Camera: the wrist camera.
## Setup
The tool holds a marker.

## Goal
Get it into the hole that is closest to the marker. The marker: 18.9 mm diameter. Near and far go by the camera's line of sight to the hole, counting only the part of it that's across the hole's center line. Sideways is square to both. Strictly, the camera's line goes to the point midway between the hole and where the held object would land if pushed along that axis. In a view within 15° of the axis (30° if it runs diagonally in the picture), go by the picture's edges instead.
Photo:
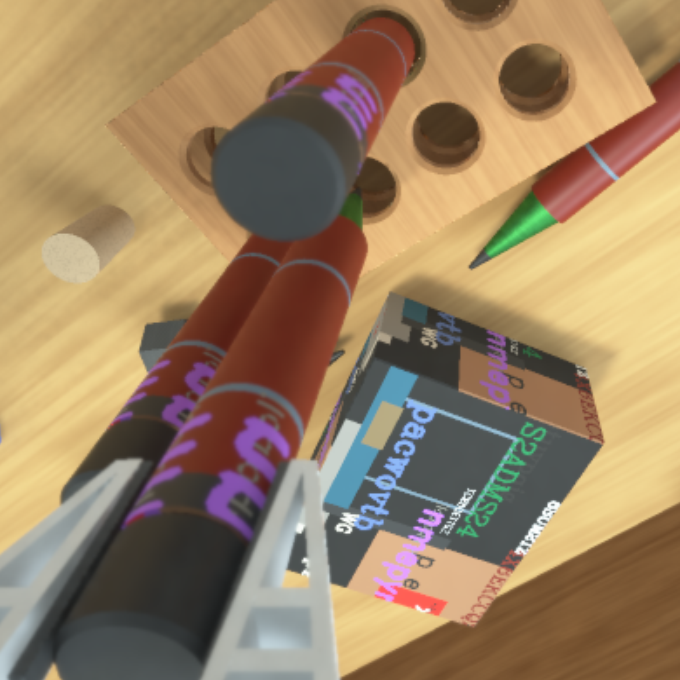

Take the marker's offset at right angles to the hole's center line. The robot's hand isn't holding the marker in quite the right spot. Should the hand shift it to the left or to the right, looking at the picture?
It should shift it to the right.

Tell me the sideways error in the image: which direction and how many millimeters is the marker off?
Left, 0.9 mm
